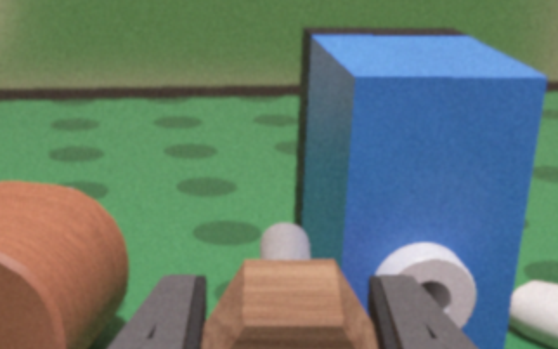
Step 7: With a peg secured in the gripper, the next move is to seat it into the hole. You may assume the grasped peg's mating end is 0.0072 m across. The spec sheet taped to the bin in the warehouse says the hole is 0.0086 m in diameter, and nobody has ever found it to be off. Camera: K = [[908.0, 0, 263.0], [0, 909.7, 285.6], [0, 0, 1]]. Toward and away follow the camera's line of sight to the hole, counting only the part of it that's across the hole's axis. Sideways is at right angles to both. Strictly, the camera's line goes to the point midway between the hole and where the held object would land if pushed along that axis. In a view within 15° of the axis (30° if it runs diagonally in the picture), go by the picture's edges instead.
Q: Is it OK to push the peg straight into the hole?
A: No. Tilt the peg's back end 7.6 degrees right, pivoting on its tip. Move the peg 16 mm right and 31 mm to the far side. Then push it straight in.
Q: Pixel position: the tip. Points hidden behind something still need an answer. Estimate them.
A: (284, 245)
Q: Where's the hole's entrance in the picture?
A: (428, 302)
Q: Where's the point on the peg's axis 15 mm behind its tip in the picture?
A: (286, 291)
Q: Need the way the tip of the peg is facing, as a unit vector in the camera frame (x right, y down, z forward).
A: [0.00, -0.45, 0.89]
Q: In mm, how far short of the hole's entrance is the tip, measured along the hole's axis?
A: 17 mm
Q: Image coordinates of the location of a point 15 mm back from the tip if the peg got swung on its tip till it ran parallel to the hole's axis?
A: (301, 287)
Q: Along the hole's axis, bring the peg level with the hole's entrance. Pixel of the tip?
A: (268, 207)
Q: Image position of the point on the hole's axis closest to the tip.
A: (459, 347)
